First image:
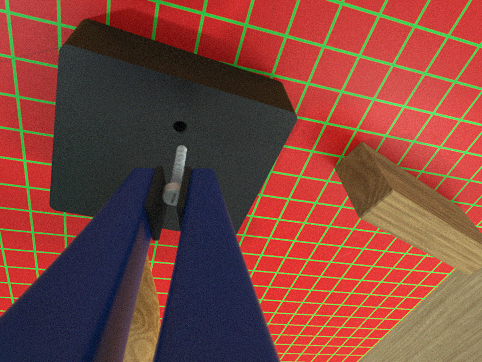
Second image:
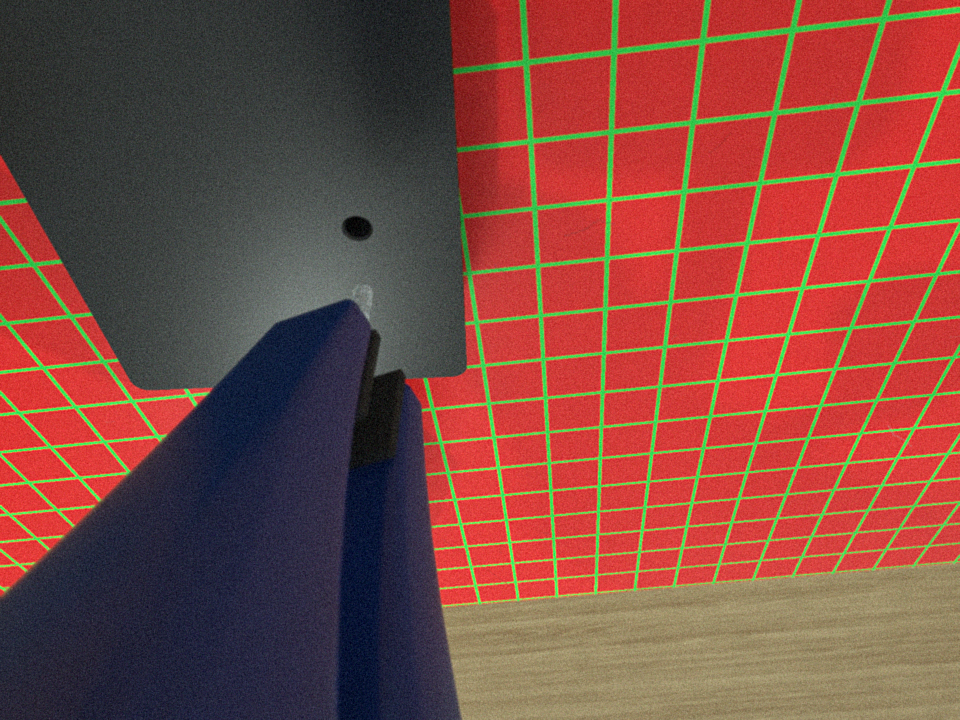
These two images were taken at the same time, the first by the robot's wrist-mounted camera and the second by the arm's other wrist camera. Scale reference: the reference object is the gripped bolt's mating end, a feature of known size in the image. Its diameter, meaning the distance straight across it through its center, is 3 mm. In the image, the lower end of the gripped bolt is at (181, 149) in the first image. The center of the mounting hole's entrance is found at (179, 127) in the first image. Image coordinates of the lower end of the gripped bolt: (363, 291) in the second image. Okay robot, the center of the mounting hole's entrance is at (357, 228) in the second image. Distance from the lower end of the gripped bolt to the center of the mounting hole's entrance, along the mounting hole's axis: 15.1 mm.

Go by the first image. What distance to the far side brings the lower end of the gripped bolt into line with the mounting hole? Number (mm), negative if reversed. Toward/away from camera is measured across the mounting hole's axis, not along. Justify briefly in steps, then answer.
The first image: tip at (181, 149), mounting hole at (179, 127)
The second image: tip at (363, 291), mounting hole at (357, 228)
Let g be the gap along the axis, d the offset away from the first image's camera, and s the offset to the right in the first image
s ≈ 1.0 mm
In the first image it looks 6.4 mm out along the axis: 0.53 g + 0.85 d - 0.01 s = 6.4
In the second image it looks 2.0 mm across the axis (right is positive): -0.89 d + 0.45 s = 2.0
Solving: g = 14.9 mm, d = -1.7 mm
Answer: 1.7
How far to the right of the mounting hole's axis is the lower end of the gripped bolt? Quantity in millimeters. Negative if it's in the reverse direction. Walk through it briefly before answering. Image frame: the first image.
Tip at (181, 149), mounting hole at (179, 127)
Gap along the axis ≈ 15.1 mm
Pushed straight in, it lands at (182, 123)
Its miss has a component of 3.0 px right
Scale that way ≈ 3.03 px/mm
Offset = 3.0 / 3.03 = 1.0 mm
Answer: 1.0
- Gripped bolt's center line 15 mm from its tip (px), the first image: (176, 181)
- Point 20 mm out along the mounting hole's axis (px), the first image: (177, 163)
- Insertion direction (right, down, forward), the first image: [-0.10, -0.64, 0.76]
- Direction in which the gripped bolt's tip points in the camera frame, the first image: [-0.03, -0.65, 0.76]
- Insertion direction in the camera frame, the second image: [-0.04, -0.73, 0.68]
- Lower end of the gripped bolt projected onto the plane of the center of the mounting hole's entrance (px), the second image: (369, 231)
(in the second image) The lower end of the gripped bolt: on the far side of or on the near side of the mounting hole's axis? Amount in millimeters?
Far side, 0.1 mm
